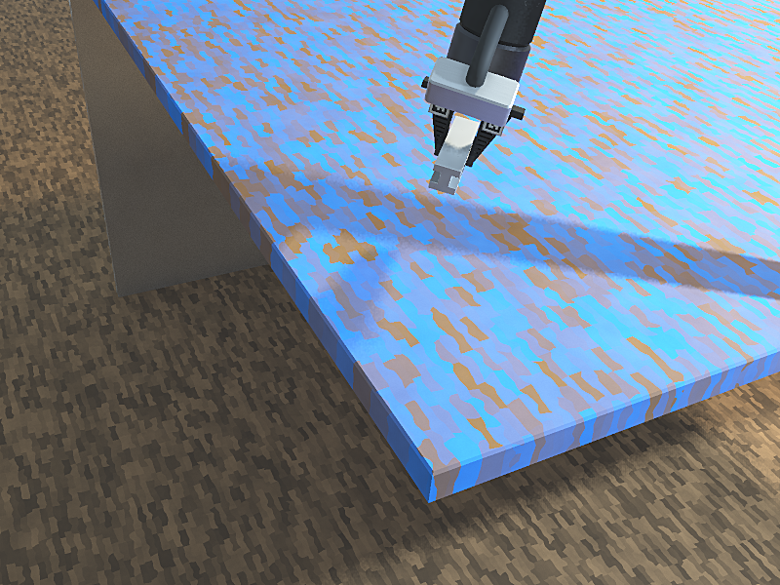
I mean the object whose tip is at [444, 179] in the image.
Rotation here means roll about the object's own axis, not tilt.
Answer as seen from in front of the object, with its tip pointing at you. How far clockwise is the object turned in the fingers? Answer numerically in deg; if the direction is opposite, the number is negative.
-2

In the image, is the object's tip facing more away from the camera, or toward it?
toward
